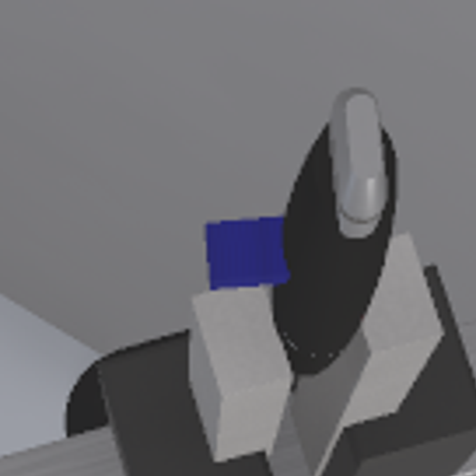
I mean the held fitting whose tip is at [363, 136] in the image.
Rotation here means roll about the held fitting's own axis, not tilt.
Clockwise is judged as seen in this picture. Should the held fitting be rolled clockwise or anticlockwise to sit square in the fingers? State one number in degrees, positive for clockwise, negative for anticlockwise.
-12
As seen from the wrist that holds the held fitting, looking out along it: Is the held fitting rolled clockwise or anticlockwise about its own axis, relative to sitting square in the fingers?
anticlockwise
